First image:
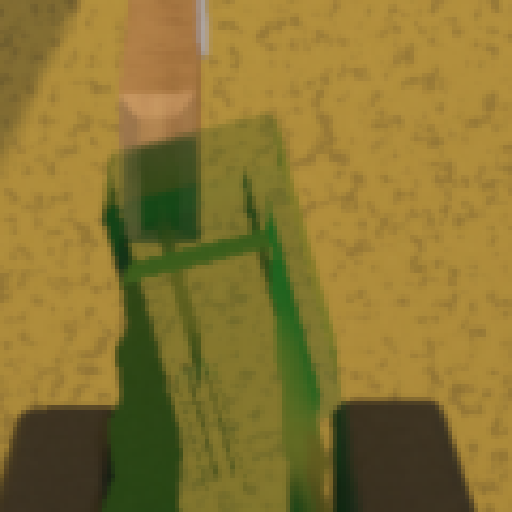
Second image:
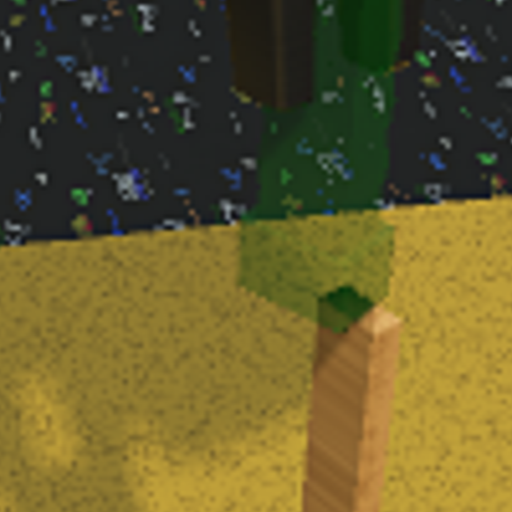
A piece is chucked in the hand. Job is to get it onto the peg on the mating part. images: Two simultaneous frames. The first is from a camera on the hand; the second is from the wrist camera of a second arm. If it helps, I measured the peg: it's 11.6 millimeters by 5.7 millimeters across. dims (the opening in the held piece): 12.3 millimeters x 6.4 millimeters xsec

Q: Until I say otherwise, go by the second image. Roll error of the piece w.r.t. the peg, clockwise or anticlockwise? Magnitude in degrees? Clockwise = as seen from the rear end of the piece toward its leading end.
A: Anticlockwise, 13°
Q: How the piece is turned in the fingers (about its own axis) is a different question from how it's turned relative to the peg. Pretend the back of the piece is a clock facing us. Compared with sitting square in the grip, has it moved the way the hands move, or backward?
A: It has moved backward, 13°.
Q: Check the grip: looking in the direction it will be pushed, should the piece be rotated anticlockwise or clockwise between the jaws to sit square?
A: It should be rotated clockwise between the jaws.
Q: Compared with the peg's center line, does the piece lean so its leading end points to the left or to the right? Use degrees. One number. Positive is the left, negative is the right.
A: 0
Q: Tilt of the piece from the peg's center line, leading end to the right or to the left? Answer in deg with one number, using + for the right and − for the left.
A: 0
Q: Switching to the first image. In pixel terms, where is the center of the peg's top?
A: [159, 175]
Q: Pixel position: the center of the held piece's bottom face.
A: [221, 248]
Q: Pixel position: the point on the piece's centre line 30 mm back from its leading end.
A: [226, 428]
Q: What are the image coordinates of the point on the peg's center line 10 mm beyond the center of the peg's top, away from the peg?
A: [156, 223]
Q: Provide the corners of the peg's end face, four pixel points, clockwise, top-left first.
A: [138, 118], [176, 117], [180, 231], [141, 232]
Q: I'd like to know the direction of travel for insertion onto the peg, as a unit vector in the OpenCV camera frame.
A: [0.01, -0.15, 0.99]
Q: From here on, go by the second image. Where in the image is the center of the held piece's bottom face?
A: [312, 290]
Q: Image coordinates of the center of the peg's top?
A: [361, 300]
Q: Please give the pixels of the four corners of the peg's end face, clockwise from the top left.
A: [333, 290], [347, 283], [389, 311], [374, 319]
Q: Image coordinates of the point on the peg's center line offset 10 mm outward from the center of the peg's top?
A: [366, 244]
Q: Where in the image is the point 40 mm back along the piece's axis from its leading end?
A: [332, 45]
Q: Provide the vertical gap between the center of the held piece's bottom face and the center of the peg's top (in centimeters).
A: 0.1 cm
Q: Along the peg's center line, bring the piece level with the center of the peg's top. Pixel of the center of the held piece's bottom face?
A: [312, 293]
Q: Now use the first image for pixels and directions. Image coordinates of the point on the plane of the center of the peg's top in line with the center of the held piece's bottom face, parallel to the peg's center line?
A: [221, 245]
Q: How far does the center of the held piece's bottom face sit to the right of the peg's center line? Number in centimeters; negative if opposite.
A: 0.5
